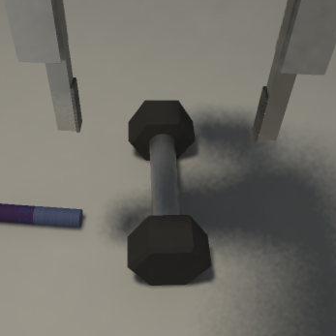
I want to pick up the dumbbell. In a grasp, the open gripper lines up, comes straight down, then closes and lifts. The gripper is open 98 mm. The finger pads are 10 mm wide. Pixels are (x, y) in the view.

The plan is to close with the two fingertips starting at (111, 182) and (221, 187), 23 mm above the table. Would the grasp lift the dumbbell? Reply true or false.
true
